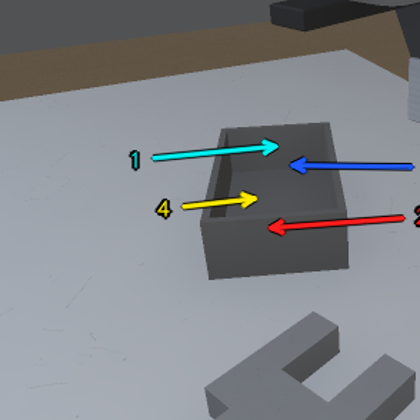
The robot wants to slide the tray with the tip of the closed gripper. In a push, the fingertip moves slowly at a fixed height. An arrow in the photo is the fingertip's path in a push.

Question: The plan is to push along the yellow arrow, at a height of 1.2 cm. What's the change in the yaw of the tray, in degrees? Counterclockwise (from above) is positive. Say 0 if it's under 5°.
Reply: 0
